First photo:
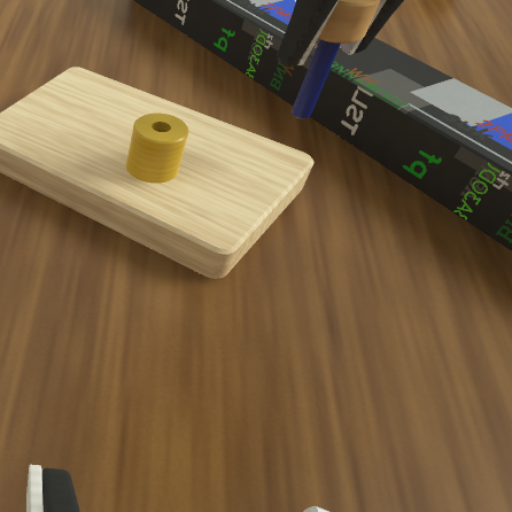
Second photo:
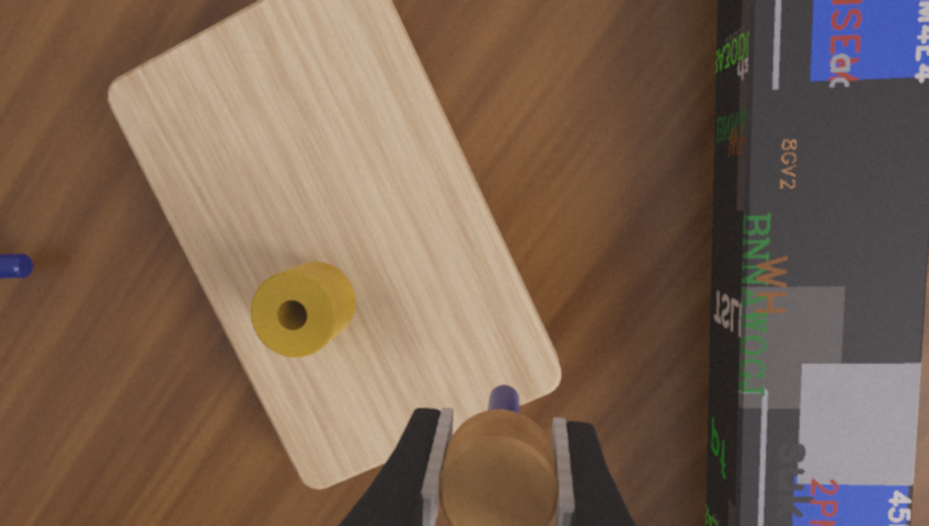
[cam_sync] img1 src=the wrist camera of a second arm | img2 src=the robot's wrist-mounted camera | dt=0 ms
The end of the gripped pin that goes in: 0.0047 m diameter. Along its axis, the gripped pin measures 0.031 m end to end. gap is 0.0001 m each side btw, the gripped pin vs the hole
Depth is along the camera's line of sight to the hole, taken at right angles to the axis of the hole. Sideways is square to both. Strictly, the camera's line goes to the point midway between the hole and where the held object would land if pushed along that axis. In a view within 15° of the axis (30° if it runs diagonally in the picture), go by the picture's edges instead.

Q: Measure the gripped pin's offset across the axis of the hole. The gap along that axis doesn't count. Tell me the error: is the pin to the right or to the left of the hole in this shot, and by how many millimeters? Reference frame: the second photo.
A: To the right, 33.8 millimeters

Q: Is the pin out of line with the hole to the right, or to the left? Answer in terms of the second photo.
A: right

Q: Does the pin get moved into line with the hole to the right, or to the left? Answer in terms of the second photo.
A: left

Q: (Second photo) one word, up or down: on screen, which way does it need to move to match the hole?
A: up
